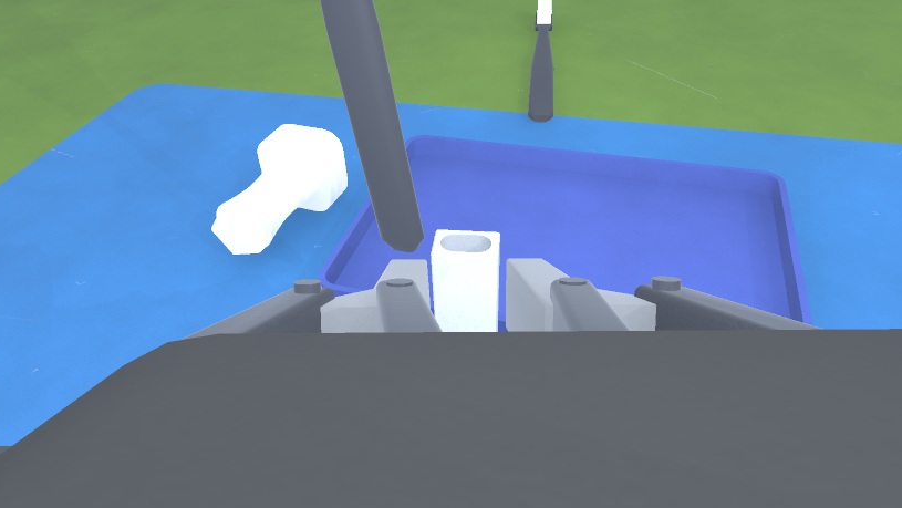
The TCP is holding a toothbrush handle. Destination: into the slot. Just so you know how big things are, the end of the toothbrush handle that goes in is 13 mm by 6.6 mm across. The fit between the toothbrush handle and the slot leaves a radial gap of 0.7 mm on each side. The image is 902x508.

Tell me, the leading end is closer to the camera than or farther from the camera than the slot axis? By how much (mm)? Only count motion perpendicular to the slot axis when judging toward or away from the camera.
closer, 2 mm
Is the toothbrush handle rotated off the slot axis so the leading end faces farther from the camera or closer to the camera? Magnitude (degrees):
closer, 1°
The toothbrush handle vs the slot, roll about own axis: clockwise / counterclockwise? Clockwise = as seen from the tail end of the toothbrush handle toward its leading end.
clockwise
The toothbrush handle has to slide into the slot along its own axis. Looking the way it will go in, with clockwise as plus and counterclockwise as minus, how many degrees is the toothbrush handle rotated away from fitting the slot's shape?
+18°
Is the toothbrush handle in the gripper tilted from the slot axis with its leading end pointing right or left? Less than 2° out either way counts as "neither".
right
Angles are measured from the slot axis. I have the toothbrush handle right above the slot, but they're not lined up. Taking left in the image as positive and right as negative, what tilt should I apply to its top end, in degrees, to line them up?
-7°
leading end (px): (404, 247)
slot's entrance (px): (465, 243)
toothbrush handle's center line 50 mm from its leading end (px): (364, 79)
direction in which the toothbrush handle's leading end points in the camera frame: [0.18, 0.78, 0.59]
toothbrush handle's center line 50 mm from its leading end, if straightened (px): (389, 78)
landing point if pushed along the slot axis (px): (405, 250)
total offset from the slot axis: 17 mm
